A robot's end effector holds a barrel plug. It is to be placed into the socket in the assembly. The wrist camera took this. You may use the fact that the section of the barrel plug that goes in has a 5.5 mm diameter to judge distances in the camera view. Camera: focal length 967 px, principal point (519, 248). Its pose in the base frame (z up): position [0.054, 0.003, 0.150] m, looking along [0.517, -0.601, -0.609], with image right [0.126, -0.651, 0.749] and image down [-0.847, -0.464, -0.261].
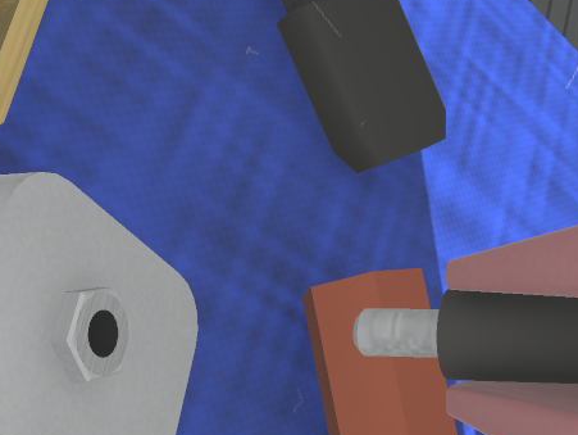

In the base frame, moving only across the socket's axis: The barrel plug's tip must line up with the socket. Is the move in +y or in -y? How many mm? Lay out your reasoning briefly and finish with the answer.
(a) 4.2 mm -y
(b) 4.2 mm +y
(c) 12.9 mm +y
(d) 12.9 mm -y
Move down in the image ≈ -0.6 mm, along [-0.88, -0.43, -0.19]
Move away from the camera ≈ 5.9 mm, along [0.47, -0.76, -0.45]
y: -0.6 × -0.43 + 5.9 × -0.76 = -4.2 mm
Final answer: a
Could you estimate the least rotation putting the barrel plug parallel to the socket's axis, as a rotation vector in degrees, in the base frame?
[-1, 2, 1]
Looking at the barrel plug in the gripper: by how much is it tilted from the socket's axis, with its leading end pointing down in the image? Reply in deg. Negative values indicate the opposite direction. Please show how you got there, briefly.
Leading end at (359, 331)
20 mm back along its center line: (527, 335)
If it were straight, that would be at (527, 327)
The difference has a component of 7.8 px down in the image
At about 8.97 px/mm, that's 7.8 / 8.97 = 0.9 mm
Its tail end leans asin(0.9 / 20) = 3° that way, so its leading end points up in the image
Final answer: -3
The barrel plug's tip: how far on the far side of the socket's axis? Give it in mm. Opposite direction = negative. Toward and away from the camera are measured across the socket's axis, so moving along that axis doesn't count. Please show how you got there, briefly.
Leading end at (359, 331), socket at (103, 333)
Gap along the axis ≈ 38.1 mm
Pushed straight in, it lands at (73, 339)
Its miss has a component of 30.1 px toward the camera
Scale that way ≈ 5.09 px/mm
Offset = 30.1 / 5.09 = 5.9 mm
Final answer: -5.9
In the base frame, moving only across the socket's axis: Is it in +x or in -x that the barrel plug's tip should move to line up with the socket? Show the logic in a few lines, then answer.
Move down in the image ≈ -0.6 mm, along [-0.88, -0.43, -0.19]
Move away from the camera ≈ 5.9 mm, along [0.47, -0.76, -0.45]
x: -0.6 × -0.88 + 5.9 × 0.47 = 3.3 mm
Final answer: +x
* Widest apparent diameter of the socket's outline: 48 px
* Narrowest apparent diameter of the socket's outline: 30 px
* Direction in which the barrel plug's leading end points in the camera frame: [-0.98, 0.00, 0.21]
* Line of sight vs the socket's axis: 54 degrees
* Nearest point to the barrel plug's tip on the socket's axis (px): (377, 325)
